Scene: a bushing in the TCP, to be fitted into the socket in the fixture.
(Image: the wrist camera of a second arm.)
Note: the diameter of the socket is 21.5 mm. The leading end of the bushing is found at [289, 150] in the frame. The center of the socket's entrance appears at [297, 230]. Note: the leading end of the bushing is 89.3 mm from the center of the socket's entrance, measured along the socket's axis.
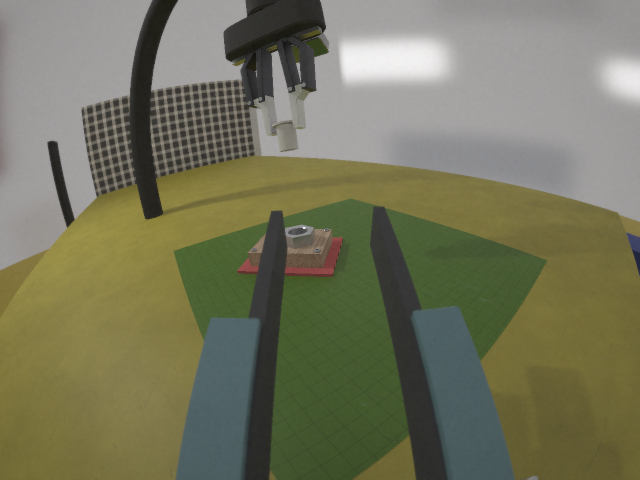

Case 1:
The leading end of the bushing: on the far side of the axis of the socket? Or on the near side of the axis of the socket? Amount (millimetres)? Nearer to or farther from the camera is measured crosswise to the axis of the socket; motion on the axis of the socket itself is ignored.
Can't tell exactly from this view: probably between 7.0 mm to the near side and 6.0 mm to the far side. A closer look or another angle would help.
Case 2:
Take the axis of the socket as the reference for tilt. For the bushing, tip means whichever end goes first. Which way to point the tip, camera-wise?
Away from the camera.
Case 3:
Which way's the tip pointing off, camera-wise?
Toward the camera.
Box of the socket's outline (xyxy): [288, 227, 307, 234]
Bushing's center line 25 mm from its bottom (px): [285, 126]
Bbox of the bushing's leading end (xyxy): [279, 148, 298, 151]
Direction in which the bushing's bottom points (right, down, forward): [0.15, 0.96, 0.25]
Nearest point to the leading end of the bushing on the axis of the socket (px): [288, 150]
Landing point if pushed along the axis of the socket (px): [298, 230]
